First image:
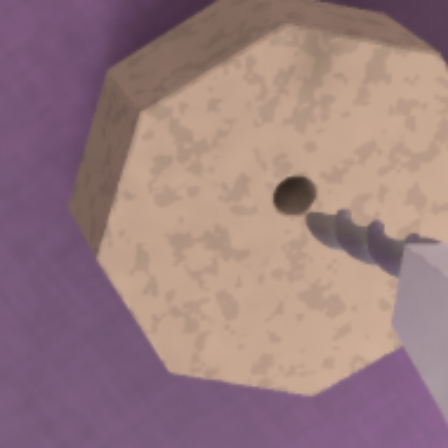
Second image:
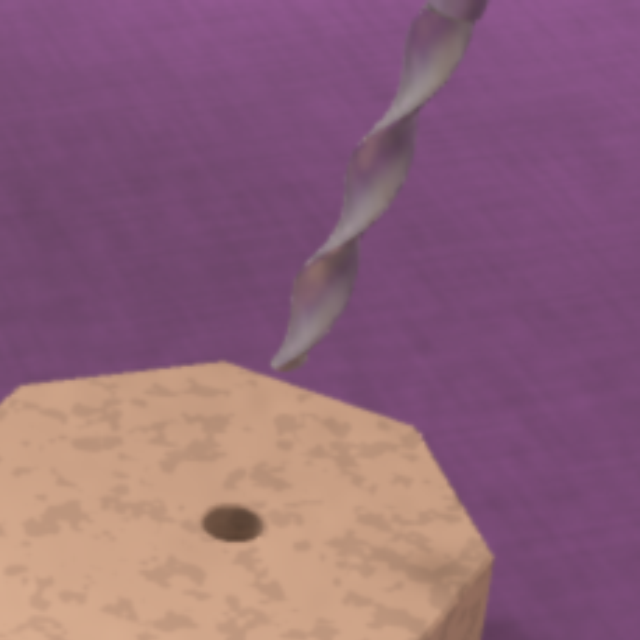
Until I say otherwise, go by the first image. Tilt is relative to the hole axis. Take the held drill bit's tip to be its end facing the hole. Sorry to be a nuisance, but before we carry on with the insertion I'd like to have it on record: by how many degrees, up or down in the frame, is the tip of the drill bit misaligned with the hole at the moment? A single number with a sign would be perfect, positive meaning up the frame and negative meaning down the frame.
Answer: -15°
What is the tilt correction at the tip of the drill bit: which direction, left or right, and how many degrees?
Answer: Left, 5°
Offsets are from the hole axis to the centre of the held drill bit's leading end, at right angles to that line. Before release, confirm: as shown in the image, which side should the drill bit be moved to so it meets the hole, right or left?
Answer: Right
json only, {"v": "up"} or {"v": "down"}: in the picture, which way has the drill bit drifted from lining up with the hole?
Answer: {"v": "up"}
